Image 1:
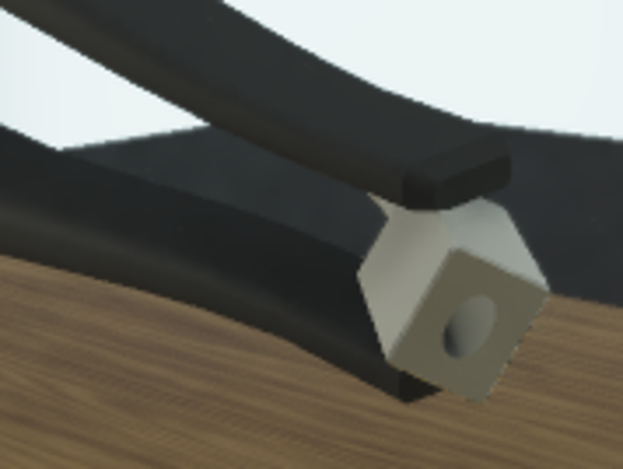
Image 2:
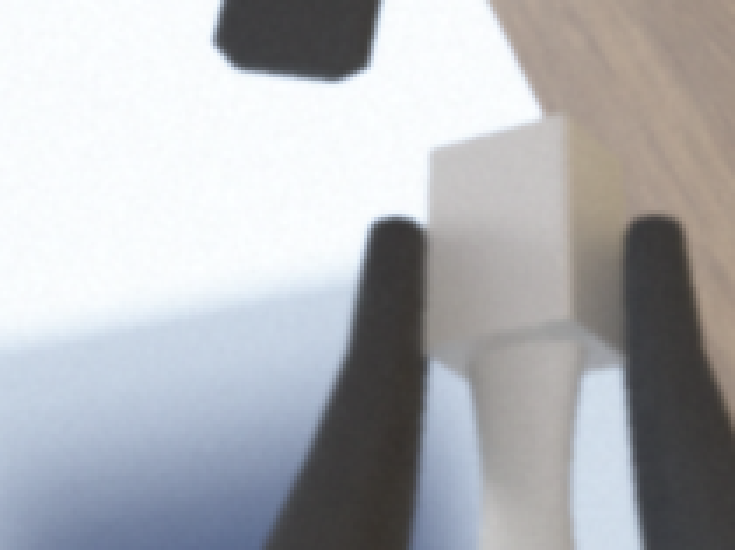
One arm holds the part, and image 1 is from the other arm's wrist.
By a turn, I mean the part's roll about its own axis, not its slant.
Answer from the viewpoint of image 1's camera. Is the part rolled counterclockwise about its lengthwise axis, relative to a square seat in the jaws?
no
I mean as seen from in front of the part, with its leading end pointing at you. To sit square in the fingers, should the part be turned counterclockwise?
yes
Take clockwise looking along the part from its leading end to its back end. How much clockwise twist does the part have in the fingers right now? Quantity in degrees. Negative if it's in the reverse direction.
29
